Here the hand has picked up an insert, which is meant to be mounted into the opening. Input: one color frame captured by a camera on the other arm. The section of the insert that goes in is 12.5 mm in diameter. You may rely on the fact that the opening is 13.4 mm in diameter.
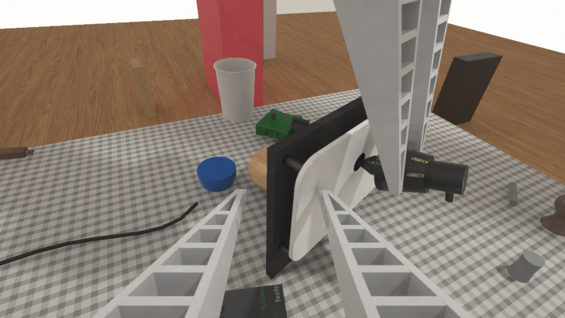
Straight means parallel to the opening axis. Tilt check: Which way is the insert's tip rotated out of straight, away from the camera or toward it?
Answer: The tip is rotated 7.2° away from the camera.

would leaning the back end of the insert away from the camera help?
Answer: yes

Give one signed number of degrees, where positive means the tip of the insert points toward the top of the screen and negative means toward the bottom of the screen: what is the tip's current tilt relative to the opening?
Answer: -16.8

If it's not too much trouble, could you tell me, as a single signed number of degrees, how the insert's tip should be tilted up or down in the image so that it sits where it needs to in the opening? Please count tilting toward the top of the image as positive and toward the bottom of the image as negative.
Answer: +16.8°

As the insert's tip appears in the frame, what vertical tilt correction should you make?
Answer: Tip tilted up
